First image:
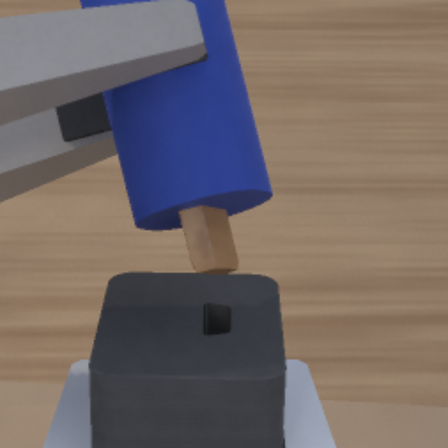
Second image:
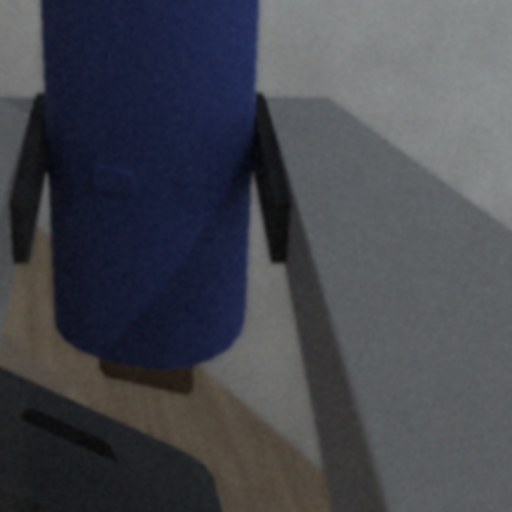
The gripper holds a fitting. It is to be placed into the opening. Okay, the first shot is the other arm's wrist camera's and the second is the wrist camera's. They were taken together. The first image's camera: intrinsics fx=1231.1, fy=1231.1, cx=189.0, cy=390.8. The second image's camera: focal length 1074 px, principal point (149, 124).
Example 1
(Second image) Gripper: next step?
Swing the fitting's rear end 23° to the right and 23° away from the viewer, pivoting on its tip. Roll it 20° anticlockwise, as seen from its rear end. Move the fitting 4.0 mm to the left and 1.1 mm toward the viewer. Then guide it straight in.
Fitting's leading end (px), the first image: (219, 271)
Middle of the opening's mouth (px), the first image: (216, 318)
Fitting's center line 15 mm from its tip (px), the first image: (186, 139)
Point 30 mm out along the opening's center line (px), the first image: (222, 53)
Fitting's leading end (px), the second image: (149, 378)
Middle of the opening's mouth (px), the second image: (69, 432)
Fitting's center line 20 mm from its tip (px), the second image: (149, 174)
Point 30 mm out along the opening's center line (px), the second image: (229, 130)
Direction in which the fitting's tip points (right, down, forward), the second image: [0.00, 0.91, 0.41]
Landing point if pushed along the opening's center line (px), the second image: (111, 451)
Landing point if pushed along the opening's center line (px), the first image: (218, 333)
